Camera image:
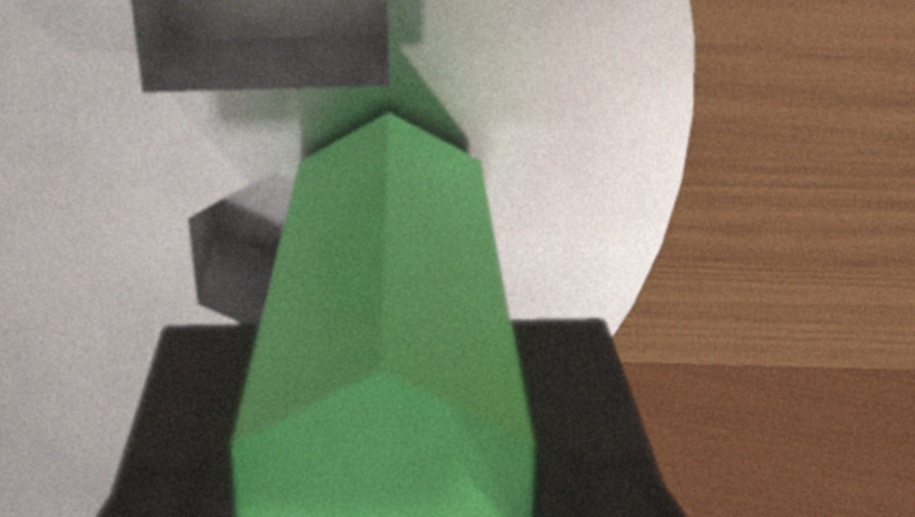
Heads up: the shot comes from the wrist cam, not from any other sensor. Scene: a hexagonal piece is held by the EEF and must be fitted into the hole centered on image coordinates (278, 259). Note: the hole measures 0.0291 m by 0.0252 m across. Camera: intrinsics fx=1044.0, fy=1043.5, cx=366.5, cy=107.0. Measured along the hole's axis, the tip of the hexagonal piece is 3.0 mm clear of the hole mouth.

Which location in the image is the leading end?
(390, 209)

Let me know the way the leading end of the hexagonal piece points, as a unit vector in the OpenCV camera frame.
[0.03, -0.34, 0.94]

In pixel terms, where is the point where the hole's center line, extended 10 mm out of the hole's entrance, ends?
(272, 298)

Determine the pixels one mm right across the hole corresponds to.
6.9

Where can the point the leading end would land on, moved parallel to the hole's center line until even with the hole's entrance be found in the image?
(390, 199)

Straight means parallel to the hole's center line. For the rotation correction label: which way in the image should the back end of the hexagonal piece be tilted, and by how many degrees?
Right, 2°

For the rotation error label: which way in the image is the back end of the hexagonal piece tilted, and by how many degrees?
Left, 2°

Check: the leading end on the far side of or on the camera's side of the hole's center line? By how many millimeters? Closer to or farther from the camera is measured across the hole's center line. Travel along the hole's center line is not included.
Camera's side, 11 mm

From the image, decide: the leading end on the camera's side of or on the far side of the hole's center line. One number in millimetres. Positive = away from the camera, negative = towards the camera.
-11

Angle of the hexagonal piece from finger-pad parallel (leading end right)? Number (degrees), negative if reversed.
1

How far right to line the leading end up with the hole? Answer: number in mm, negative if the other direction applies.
-15

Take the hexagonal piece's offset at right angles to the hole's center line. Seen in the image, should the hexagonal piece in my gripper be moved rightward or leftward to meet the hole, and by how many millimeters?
Leftward, 15 mm

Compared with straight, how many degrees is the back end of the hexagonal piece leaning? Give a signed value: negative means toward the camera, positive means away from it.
-3°

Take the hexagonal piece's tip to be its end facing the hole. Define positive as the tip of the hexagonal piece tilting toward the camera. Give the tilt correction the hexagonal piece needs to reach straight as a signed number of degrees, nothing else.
3
